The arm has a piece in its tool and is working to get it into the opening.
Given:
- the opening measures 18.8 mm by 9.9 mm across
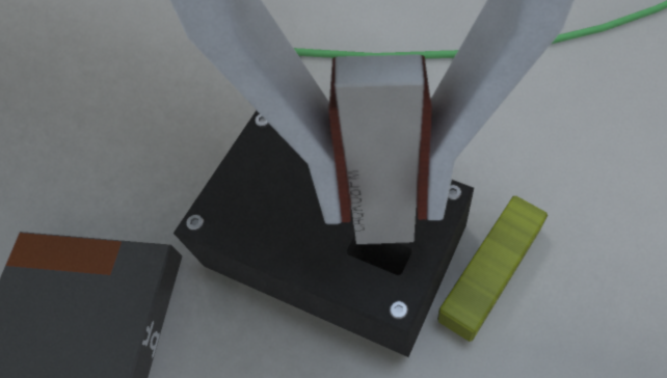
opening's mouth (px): x=379, y=251
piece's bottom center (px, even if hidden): x=384, y=231
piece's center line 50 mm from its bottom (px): x=381, y=126
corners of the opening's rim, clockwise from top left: x=358, y=227, x=413, y=249, x=400, y=276, x=344, y=253
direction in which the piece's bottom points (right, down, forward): [-0.01, 0.49, 0.87]
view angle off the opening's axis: 22°
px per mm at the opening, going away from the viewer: 3.0
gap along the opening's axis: 8.3 mm
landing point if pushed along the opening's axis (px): x=385, y=242
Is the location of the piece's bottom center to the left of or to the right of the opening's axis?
right
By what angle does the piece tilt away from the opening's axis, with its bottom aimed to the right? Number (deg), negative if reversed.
-2
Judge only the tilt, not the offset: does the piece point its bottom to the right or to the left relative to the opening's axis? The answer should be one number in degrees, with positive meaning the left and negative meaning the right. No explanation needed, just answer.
2
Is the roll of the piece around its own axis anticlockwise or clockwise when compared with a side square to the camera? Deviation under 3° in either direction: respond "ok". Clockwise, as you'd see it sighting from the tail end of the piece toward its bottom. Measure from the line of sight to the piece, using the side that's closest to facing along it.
ok
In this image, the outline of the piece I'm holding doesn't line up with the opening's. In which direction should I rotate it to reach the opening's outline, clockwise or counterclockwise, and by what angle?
Clockwise, 27°.
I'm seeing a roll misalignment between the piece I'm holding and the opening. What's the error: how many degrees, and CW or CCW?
27° CCW
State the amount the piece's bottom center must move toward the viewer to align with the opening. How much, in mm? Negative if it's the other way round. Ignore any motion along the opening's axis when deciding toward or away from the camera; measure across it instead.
2.6
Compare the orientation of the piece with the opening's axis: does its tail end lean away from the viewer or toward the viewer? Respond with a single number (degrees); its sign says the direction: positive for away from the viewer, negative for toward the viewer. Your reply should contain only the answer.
3
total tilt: 4°
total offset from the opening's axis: 3.5 mm
